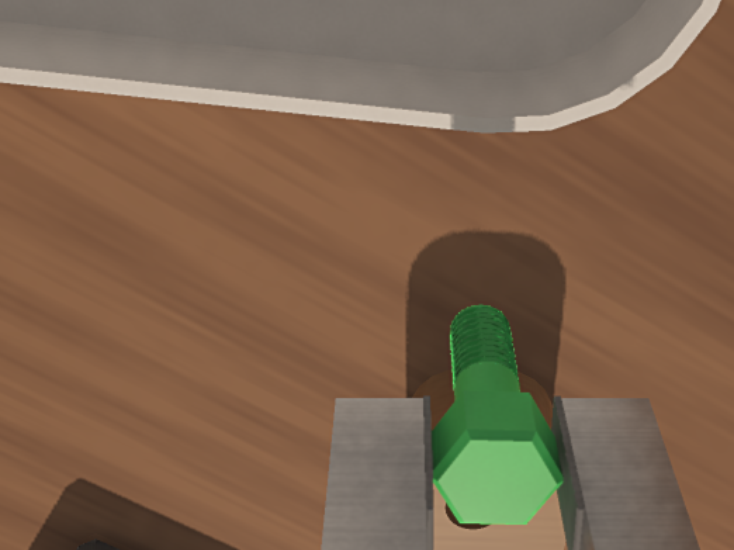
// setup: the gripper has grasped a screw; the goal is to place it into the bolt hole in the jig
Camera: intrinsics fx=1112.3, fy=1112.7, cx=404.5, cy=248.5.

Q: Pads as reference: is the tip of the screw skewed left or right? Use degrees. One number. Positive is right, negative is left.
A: 0
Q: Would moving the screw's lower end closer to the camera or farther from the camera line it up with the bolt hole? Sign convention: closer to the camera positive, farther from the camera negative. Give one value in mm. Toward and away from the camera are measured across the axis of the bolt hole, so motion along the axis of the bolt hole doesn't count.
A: -42.9
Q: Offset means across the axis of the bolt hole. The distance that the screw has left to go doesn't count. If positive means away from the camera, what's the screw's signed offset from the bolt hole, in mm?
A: -42.9 mm
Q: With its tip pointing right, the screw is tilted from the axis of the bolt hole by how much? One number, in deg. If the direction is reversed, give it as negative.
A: 0
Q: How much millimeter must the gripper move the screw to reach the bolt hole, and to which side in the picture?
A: 4.0 mm to the left
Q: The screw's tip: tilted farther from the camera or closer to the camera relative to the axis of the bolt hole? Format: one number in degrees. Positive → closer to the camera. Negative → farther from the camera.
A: 0
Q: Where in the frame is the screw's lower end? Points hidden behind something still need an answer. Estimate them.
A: (479, 329)
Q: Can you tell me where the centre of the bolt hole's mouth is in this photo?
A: (473, 507)
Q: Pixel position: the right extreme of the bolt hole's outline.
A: (501, 505)
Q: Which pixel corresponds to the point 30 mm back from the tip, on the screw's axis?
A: (492, 441)
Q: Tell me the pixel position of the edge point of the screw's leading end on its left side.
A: (450, 332)
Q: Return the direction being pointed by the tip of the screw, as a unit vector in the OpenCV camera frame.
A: [0.00, -0.45, 0.89]
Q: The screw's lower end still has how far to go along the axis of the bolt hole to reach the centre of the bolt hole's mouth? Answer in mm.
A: 7.4 mm
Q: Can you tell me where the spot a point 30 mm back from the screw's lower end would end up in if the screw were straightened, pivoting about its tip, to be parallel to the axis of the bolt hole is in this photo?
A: (492, 441)
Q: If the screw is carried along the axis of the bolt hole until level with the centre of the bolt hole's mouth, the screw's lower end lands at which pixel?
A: (477, 306)
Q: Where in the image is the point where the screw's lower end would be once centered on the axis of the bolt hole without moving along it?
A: (475, 534)
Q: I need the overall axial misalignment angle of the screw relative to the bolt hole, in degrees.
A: 0°
